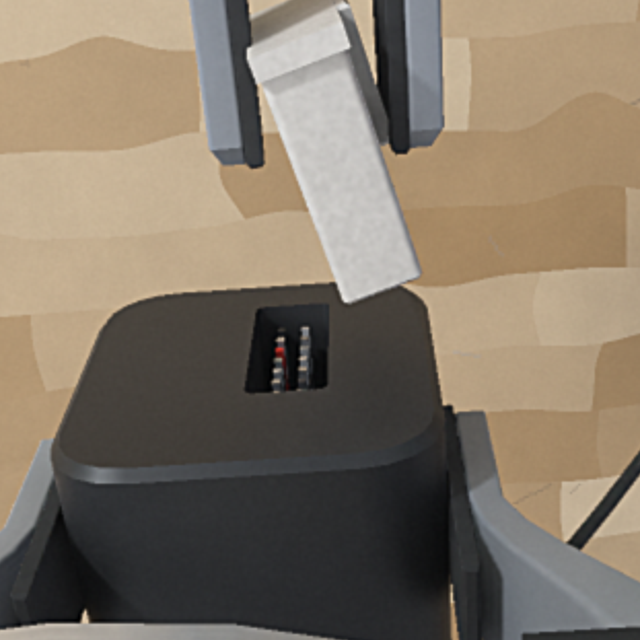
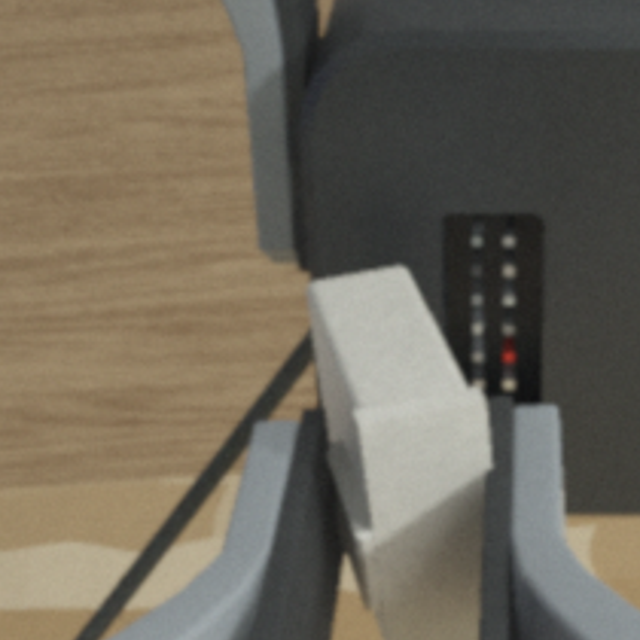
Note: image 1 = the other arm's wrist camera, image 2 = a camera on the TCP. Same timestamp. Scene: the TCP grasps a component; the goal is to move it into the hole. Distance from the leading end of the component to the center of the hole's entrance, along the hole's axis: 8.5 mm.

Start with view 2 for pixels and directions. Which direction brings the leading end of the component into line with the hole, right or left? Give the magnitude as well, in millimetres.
9 mm right

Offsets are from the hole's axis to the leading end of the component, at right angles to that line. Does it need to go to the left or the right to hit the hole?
right

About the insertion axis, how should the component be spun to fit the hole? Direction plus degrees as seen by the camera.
CW 4.3°

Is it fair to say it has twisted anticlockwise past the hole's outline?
Yes

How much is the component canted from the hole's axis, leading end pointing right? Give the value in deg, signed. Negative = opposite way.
-15.3

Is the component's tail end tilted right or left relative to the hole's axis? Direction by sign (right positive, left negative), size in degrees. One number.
15.3

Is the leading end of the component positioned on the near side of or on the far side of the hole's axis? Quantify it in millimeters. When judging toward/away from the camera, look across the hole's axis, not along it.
2 mm to the far side

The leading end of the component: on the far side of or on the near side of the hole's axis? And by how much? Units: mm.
2 mm to the far side

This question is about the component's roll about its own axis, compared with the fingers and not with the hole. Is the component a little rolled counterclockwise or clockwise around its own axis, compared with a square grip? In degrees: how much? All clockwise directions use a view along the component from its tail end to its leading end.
0.1 degrees clockwise
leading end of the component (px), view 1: [373, 254]
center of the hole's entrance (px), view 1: [289, 345]
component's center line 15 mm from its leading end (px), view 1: [319, 103]
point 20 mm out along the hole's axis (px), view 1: [268, 141]
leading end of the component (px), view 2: [372, 396]
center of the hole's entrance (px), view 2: [493, 337]
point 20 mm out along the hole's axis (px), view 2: [488, 470]
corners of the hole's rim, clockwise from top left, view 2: [440, 213], [545, 214], [541, 452], [445, 451]
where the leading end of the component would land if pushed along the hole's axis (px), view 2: [379, 344]
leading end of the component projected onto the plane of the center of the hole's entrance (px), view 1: [378, 336]

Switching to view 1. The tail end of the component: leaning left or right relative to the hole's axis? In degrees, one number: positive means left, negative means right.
15.4

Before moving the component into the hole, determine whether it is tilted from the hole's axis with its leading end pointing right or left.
right

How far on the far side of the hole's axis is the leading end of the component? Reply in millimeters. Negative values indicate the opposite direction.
0
